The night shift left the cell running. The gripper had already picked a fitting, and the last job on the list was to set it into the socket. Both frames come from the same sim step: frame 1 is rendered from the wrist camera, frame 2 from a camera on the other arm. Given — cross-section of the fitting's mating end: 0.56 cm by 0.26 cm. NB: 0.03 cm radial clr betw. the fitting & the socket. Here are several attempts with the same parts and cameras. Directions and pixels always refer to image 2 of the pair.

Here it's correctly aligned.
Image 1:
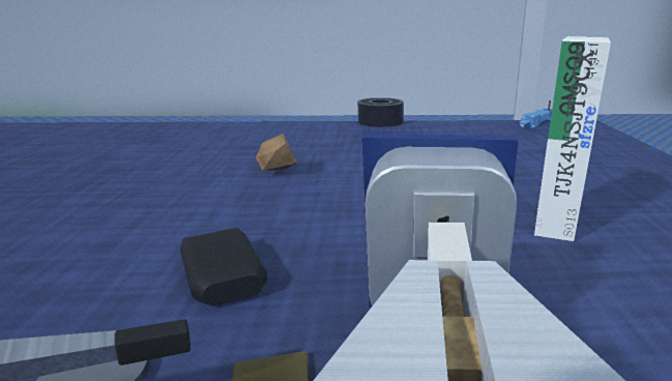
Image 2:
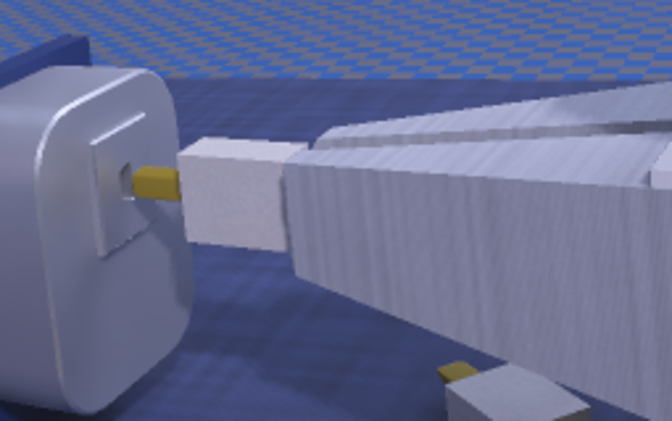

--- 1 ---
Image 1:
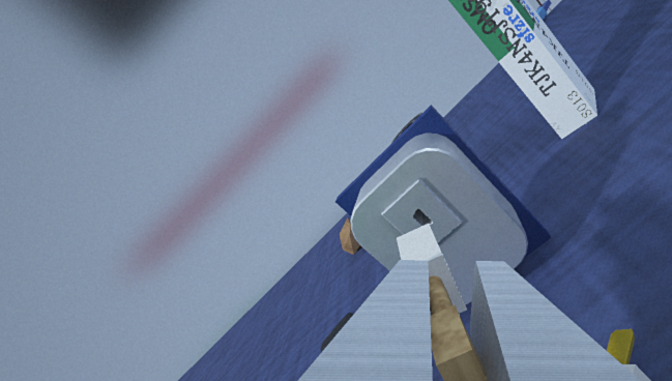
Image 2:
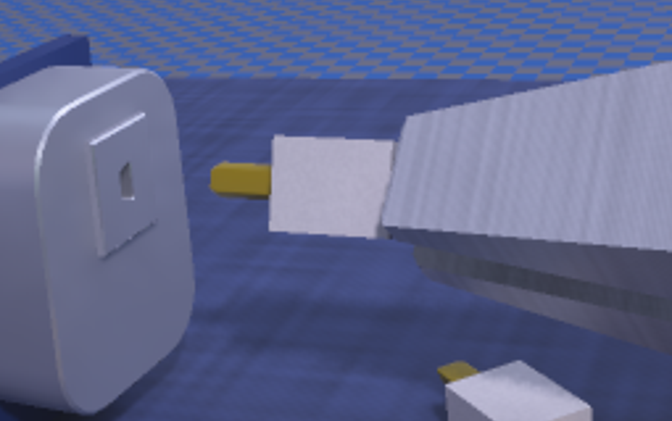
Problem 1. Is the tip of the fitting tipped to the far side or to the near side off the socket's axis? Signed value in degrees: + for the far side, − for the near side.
-9

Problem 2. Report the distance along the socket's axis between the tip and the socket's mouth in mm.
16.5 mm
